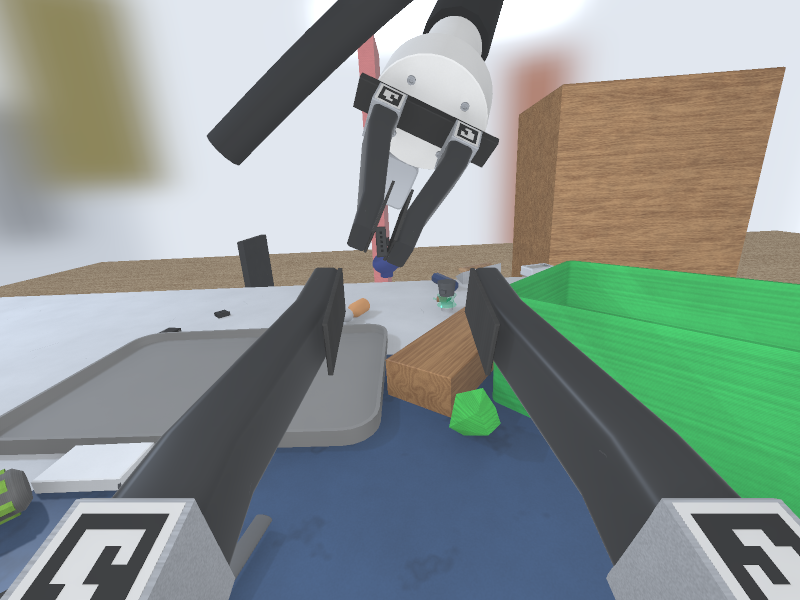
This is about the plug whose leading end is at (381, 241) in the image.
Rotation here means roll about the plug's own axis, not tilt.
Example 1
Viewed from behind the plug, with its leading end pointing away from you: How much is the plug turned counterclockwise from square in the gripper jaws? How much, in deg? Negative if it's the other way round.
-26

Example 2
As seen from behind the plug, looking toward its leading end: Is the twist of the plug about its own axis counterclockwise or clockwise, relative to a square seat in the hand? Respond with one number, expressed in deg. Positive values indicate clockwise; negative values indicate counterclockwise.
+26

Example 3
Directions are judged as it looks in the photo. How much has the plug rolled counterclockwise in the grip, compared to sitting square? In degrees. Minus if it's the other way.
+26

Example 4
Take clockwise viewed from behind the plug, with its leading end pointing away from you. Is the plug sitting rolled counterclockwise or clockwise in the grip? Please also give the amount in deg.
Clockwise, 26 deg
